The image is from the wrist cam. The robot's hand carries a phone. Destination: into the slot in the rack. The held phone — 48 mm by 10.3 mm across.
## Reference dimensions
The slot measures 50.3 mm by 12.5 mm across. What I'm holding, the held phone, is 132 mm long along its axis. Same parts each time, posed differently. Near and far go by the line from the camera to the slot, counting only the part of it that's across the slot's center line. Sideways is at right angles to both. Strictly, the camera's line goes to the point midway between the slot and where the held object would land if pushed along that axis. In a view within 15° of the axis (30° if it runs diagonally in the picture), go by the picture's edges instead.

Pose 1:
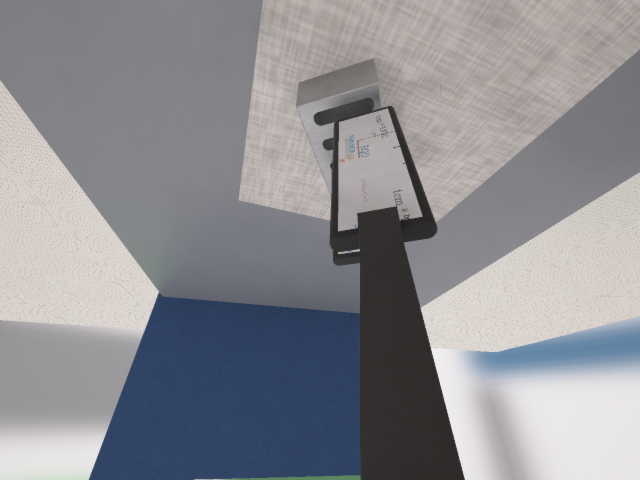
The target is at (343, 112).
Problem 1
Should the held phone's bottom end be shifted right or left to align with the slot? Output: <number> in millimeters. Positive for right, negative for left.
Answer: -15.5
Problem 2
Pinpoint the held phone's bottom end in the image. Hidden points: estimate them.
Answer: (363, 119)

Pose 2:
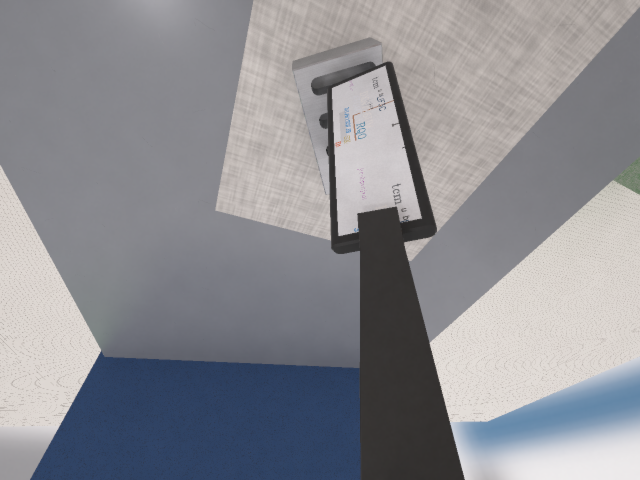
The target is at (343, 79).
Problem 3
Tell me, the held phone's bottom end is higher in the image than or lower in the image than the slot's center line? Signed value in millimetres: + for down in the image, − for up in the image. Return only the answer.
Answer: -2.2
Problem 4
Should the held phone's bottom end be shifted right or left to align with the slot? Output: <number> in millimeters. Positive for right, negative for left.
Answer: -8.6
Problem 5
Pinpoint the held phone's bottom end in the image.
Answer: (359, 80)

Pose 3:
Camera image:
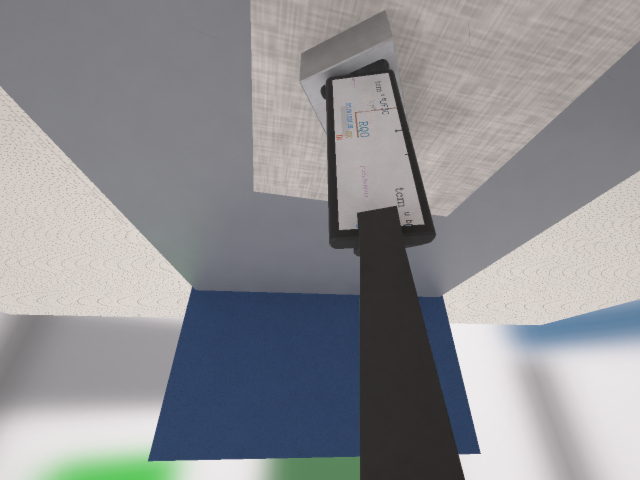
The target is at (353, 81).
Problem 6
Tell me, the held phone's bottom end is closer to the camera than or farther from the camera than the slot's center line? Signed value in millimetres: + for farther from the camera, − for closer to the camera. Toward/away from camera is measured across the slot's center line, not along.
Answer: -0.1
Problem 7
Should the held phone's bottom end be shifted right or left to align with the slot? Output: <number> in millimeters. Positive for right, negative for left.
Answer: -4.1
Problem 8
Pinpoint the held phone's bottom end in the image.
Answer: (359, 80)

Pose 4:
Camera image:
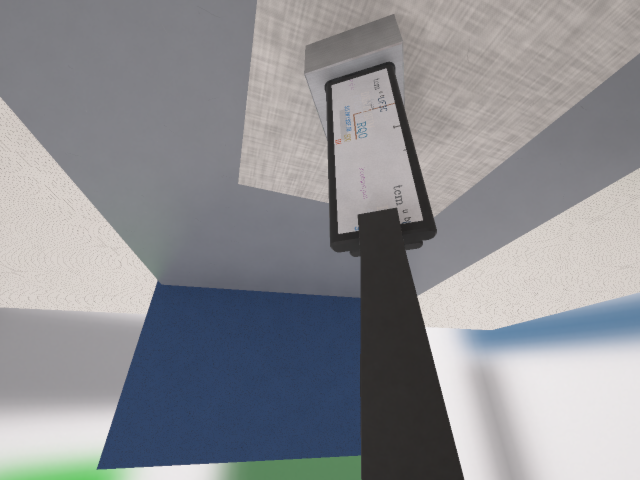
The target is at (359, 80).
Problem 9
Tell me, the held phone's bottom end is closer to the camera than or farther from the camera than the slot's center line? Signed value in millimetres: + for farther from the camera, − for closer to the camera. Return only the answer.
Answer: 0.0
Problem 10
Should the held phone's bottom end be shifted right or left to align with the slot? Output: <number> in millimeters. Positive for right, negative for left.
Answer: 0.0
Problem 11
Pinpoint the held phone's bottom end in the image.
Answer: (359, 80)

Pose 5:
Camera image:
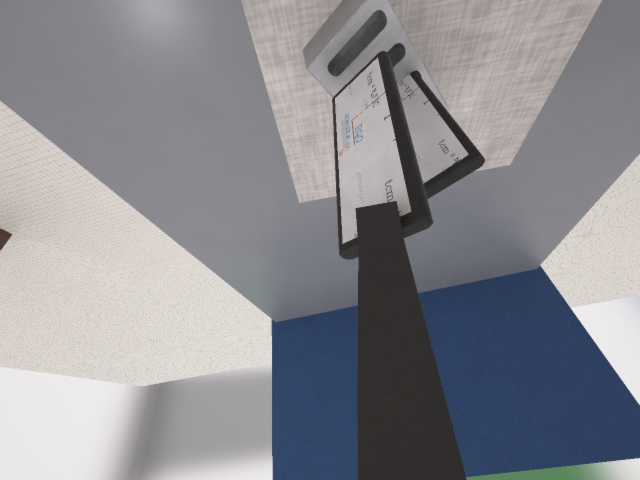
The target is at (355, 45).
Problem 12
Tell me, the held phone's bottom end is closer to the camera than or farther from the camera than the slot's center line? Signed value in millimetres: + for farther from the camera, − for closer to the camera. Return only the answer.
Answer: 10.5
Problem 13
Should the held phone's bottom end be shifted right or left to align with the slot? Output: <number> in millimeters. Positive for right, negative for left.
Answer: 8.1
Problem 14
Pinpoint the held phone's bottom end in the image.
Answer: (359, 80)
